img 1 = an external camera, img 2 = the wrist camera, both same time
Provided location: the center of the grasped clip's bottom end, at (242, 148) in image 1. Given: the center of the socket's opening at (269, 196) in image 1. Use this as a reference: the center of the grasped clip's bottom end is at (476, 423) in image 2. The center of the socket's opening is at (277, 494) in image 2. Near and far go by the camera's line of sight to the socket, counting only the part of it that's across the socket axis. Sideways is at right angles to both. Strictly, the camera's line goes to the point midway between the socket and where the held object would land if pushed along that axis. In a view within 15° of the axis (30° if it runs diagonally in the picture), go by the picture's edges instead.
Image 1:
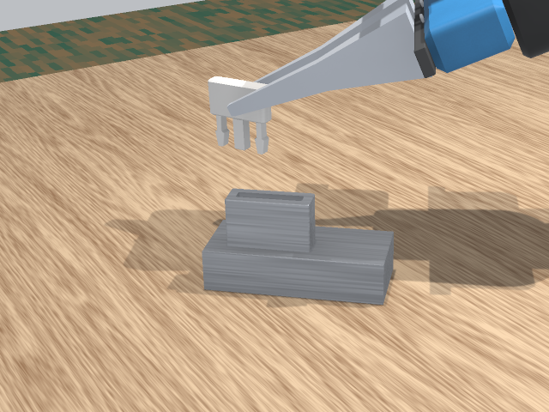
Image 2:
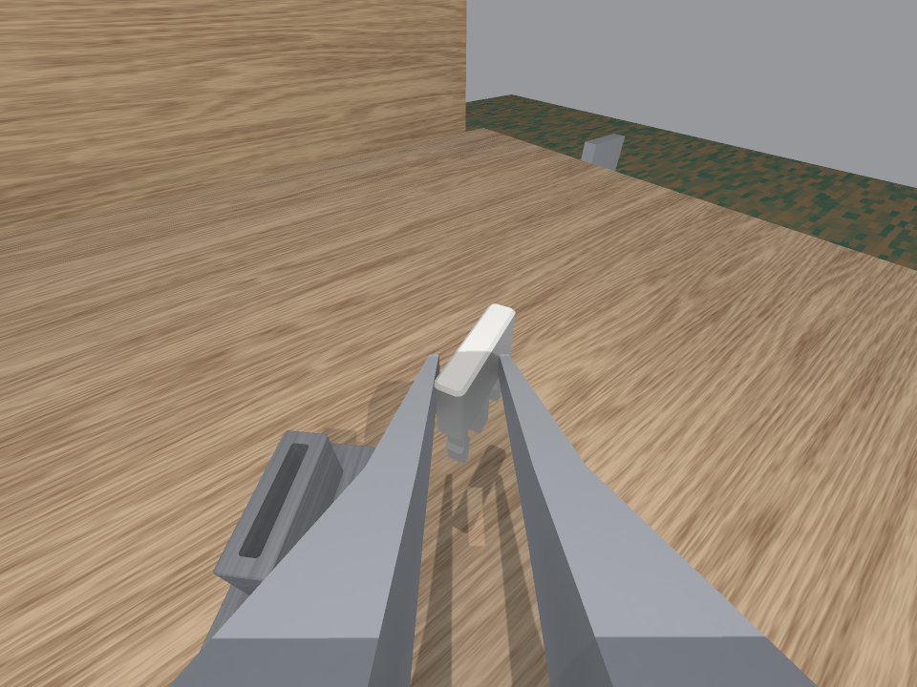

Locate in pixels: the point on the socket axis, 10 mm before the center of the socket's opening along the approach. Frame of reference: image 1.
(269, 178)
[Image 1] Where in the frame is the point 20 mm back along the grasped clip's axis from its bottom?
(240, 116)
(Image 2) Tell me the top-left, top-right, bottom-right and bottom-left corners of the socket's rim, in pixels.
(292, 442), (309, 444), (258, 558), (237, 555)
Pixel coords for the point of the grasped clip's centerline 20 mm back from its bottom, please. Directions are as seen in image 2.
(477, 388)
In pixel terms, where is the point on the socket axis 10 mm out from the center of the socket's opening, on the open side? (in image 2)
(266, 479)
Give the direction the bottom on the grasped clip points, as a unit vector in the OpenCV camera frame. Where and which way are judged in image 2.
[0.02, 0.74, 0.67]
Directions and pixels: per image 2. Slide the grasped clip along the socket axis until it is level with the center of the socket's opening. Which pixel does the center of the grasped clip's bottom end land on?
(476, 428)
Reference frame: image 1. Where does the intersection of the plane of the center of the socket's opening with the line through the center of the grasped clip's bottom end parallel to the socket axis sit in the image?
(242, 153)
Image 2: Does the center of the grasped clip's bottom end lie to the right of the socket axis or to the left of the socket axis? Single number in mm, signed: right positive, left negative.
68
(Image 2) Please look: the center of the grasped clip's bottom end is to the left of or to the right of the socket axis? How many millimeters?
68 mm right
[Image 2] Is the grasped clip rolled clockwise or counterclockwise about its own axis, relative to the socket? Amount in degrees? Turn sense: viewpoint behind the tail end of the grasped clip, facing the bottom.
21° clockwise
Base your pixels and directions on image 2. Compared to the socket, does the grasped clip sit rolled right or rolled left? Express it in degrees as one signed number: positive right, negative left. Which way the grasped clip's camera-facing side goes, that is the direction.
-21
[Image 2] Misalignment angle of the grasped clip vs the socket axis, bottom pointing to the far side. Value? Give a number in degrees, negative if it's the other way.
-1
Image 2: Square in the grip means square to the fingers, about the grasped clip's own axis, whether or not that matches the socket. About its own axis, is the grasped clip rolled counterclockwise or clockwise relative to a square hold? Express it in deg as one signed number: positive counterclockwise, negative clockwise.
-27
